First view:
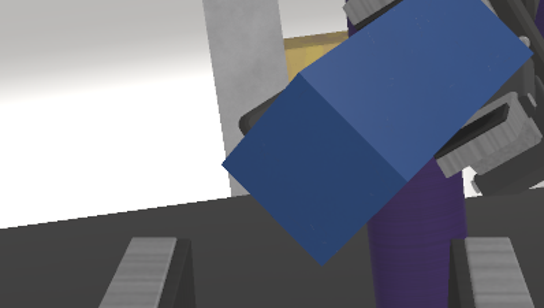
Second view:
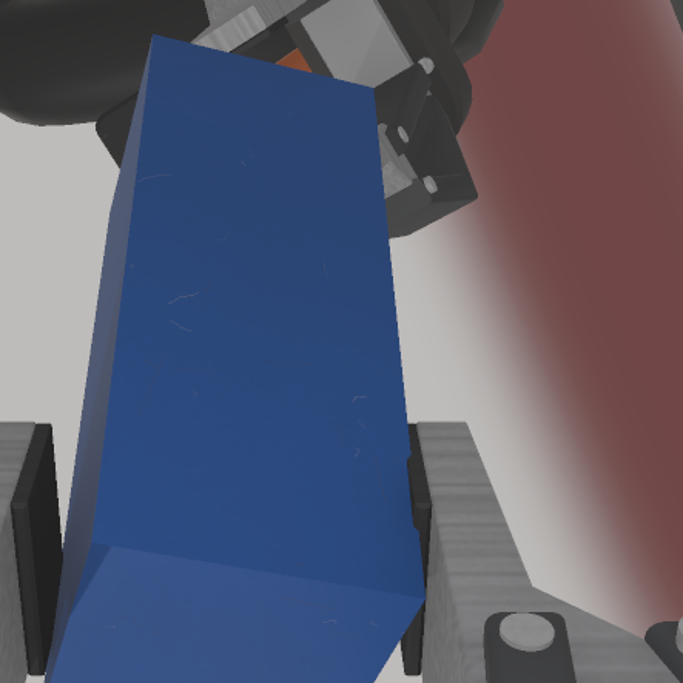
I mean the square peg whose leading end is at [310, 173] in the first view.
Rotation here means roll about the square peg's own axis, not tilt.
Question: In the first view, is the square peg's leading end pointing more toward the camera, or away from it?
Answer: toward

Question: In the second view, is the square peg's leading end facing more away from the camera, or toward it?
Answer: away

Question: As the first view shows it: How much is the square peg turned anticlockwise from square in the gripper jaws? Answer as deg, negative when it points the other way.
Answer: 16

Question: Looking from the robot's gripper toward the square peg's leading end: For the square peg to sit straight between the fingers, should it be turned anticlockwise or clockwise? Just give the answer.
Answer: anticlockwise

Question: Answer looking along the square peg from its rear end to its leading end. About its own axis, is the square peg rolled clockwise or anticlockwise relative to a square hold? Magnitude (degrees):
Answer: clockwise, 16°
